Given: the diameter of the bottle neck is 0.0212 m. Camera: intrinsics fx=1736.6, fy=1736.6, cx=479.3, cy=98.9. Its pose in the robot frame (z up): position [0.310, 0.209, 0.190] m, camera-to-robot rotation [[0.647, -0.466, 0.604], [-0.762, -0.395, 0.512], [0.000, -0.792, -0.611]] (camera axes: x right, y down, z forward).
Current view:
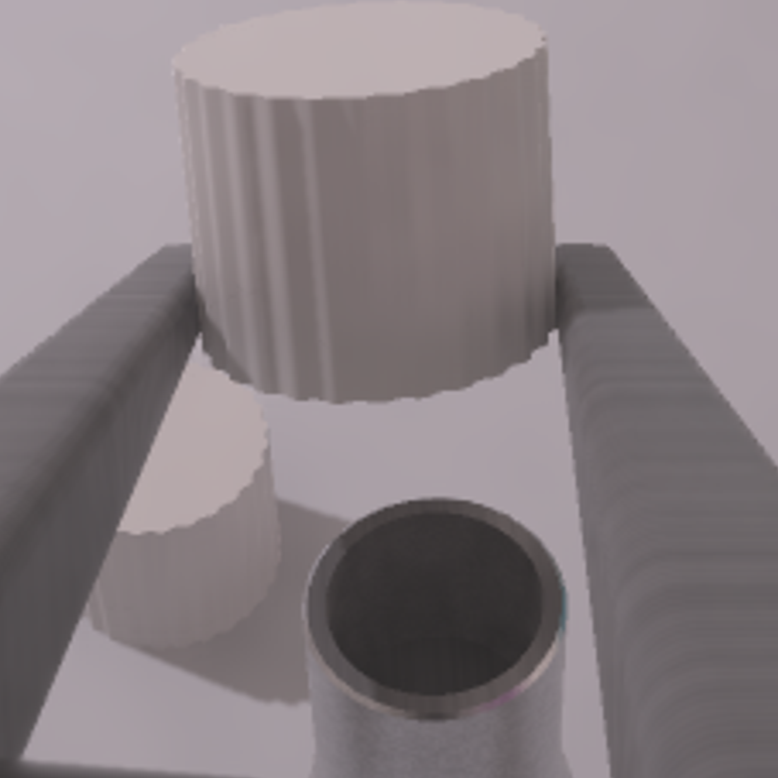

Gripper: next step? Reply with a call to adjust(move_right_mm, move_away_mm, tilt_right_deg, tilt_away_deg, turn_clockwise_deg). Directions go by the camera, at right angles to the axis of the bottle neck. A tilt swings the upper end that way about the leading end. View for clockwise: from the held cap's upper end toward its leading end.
adjust(3.5, -13.4, 2, -21, 0)
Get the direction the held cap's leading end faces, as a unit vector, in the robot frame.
[-0.24, -0.27, -0.93]
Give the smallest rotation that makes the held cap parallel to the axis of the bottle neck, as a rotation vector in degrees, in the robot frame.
[16, -14, 0]
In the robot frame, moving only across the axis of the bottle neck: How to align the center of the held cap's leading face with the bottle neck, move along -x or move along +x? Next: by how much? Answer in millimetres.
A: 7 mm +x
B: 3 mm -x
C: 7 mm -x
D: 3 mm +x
C
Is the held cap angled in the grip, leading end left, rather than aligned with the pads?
no
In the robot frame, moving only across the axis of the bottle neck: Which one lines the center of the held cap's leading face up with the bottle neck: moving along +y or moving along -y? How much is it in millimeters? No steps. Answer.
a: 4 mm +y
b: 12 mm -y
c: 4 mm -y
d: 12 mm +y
b
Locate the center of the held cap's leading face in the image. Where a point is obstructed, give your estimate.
(380,322)
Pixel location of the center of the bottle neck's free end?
(434,599)
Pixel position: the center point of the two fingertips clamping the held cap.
(386,263)
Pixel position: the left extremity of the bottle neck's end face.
(306,606)
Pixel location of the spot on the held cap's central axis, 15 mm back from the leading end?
(367,143)
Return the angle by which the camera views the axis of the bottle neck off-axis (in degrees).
36.3
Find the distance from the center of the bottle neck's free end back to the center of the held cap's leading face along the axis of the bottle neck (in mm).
18
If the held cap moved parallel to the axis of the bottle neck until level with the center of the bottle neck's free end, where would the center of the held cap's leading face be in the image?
(387,470)
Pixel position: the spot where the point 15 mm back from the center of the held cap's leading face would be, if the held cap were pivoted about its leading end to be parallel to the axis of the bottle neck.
(373,178)
